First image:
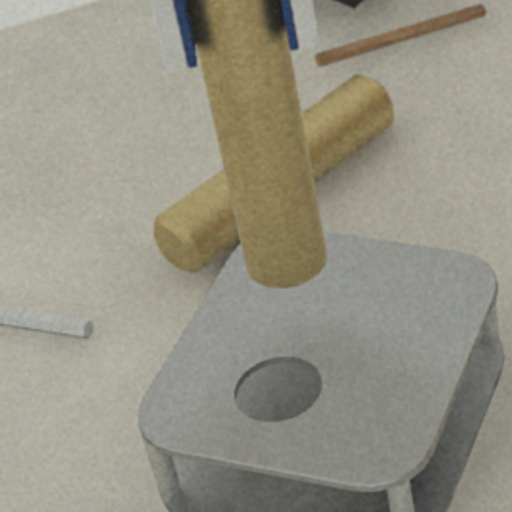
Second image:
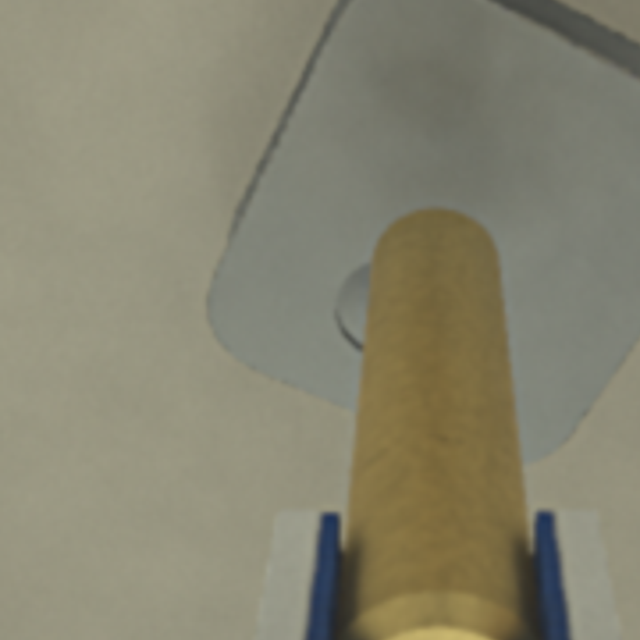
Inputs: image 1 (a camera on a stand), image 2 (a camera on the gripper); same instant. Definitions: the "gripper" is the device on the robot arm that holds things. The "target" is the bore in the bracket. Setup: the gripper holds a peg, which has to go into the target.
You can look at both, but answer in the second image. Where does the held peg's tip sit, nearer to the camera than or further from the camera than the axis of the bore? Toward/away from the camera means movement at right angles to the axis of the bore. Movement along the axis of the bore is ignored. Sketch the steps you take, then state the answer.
The second image: tip at [435, 259], bore at [394, 310]
The first image: tip at [288, 266], bore at [278, 388]
Let g be the gap along the axis, d the offset away from the second image's camera, and s the offset to the right in the second image
s ≈ 6.0 mm
In the second image it looks -7.5 mm out along the axis: 0.49 g + 0.87 d - 0.03 s = -7.5
In the first image it looks 25.8 mm out along the axis: 0.7 g - 0.71 d - 0.08 s = 25.8
Solving: g = 18.5 mm, d = -18.8 mm
So: Nearer
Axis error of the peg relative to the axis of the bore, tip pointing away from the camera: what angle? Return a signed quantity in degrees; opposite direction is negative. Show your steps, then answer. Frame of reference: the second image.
Tip at [435, 259]
50 mm back along its center line: [437, 476]
If it were straight, that would be at [437, 476]
The difference has a component of 0.0 px nearer to the camera
At about 7.63 px/mm, that's 0.0 / 7.63 = 0.0 mm
Its back end leans asin(0.0 / 50) = 0° that way
So: 0
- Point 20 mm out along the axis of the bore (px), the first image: [263, 324]
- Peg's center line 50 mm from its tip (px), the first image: [251, 86]
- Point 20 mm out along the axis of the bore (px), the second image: [391, 376]
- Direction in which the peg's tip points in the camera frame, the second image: [0.00, -0.47, 0.88]
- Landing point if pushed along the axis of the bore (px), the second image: [435, 206]
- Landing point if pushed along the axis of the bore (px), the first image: [300, 325]
